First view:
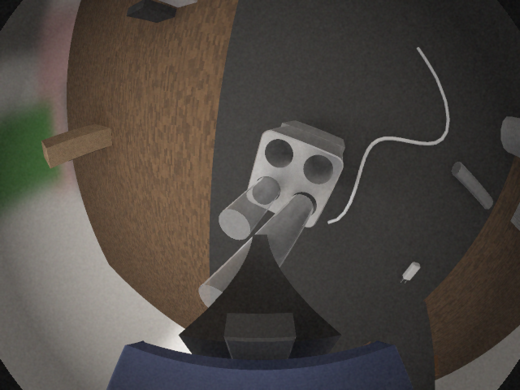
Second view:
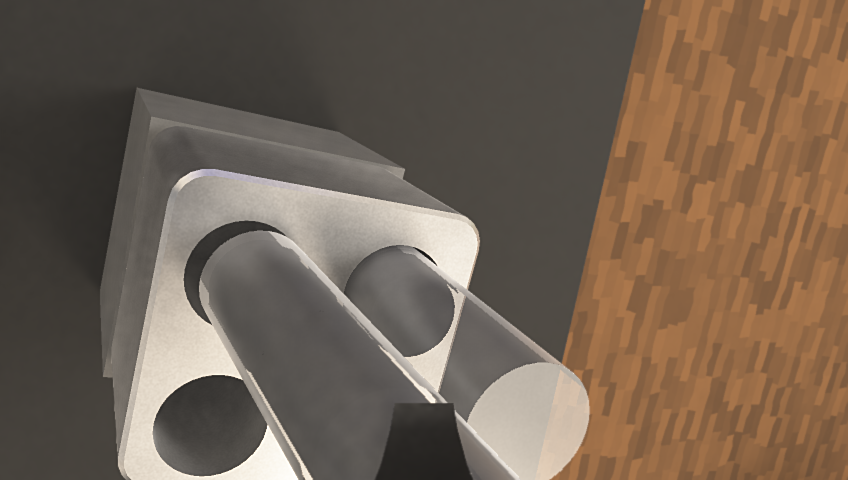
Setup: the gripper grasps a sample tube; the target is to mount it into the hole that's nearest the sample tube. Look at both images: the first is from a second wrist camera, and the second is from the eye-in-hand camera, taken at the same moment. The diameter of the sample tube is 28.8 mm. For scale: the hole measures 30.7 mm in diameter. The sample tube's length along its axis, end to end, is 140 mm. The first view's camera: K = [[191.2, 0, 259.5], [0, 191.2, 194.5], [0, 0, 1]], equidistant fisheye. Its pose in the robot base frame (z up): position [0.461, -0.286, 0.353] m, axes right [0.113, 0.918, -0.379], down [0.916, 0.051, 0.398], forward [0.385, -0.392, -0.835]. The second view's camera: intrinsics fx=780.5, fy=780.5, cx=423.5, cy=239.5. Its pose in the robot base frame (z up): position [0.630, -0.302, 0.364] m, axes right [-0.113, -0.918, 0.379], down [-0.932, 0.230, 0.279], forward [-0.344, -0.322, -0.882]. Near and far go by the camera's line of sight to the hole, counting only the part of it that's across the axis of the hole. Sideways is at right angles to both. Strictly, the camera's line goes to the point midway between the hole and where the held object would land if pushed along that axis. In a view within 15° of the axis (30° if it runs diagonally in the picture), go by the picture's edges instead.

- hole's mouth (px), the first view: (303, 204)
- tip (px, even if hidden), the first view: (300, 206)
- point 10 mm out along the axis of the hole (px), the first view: (301, 209)
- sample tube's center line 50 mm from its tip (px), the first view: (284, 228)
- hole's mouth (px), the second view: (244, 277)
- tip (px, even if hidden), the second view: (254, 282)
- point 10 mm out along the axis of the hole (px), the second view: (251, 289)
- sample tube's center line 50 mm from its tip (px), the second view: (323, 374)
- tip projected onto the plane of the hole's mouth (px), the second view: (251, 275)
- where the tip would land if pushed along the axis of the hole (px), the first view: (301, 204)
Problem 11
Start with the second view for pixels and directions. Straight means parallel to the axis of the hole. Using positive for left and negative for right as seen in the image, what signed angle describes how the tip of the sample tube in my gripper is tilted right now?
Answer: 3°
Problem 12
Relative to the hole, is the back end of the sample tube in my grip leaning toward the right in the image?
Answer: Yes
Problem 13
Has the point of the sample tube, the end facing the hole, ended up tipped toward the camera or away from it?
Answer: Toward the camera
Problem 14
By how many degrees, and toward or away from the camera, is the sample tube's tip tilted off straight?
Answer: 6 degrees, toward the camera.
